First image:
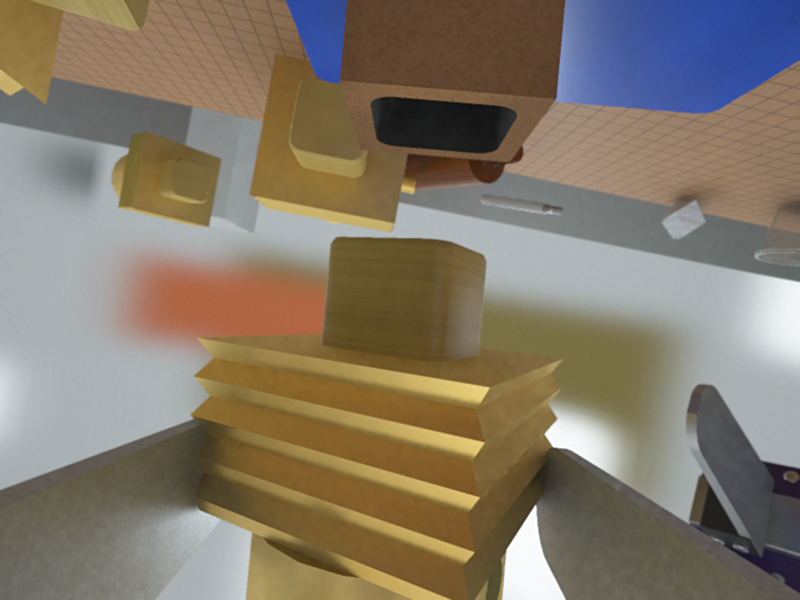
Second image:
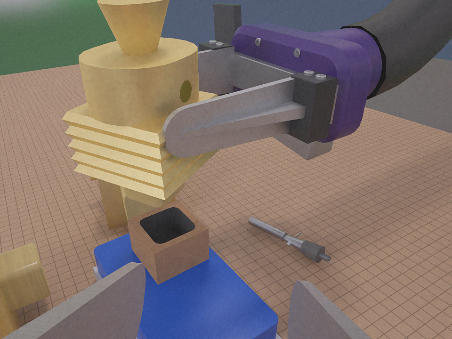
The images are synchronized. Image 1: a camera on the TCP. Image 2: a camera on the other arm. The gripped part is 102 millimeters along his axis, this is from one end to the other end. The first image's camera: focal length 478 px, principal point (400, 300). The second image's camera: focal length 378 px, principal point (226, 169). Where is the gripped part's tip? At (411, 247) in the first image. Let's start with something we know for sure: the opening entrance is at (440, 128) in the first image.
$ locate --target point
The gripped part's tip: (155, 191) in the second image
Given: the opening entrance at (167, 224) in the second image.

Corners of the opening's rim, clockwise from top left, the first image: (368, 94), (522, 107), (494, 155), (377, 144)
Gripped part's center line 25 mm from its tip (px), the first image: (401, 364)
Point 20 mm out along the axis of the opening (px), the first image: (431, 226)
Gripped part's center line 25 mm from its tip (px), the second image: (151, 153)
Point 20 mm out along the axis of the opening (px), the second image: (164, 197)
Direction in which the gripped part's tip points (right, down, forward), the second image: [-0.01, 0.85, 0.52]
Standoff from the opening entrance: 24 mm
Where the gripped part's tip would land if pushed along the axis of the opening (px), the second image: (159, 223)
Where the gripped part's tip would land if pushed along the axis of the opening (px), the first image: (422, 133)
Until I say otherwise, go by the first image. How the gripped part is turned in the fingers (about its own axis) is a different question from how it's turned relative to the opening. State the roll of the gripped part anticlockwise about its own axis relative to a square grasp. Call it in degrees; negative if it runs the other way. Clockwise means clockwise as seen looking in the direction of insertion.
+27.4
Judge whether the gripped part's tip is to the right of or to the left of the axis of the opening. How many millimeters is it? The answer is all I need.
4 mm left
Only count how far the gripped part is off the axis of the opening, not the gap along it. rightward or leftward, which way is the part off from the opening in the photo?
leftward
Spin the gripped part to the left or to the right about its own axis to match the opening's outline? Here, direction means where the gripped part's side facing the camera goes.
Right
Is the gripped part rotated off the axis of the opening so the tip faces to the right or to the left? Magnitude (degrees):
0.0°
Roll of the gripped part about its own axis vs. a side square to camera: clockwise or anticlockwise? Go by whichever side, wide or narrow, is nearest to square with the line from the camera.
Anticlockwise
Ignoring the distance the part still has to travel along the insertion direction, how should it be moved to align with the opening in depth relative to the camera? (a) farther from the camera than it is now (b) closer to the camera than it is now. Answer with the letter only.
b
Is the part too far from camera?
Yes
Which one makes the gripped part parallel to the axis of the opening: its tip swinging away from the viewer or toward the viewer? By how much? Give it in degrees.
0.0°
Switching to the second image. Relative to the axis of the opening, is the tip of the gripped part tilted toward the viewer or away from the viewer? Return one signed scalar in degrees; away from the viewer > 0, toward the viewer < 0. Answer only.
0.0
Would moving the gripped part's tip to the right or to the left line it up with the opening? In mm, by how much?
5 mm right
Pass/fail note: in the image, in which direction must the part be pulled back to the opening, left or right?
Right
